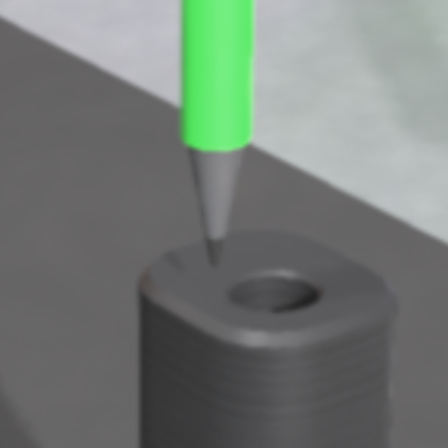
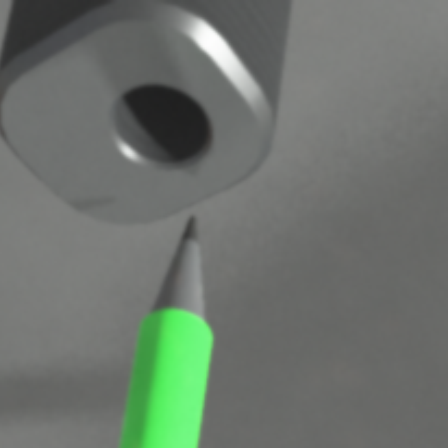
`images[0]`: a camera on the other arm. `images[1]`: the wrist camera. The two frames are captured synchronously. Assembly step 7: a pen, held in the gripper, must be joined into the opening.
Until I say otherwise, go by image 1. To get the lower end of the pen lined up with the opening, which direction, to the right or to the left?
Right

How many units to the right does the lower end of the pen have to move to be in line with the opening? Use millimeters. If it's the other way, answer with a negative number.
6

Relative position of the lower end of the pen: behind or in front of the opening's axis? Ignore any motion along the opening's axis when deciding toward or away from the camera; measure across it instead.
In front

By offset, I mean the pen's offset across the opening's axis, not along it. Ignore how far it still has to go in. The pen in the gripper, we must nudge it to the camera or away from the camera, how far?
Away from the camera, 4 mm.
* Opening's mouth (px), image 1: (274, 291)
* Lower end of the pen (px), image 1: (214, 266)
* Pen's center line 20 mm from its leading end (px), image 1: (216, 81)
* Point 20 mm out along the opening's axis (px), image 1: (279, 111)
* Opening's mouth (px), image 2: (160, 128)
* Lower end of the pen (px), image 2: (193, 218)
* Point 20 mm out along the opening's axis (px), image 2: (132, 295)
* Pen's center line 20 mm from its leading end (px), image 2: (167, 383)
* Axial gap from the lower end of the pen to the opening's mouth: 5 mm
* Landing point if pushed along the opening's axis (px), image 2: (198, 183)
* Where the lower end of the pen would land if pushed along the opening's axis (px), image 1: (214, 306)
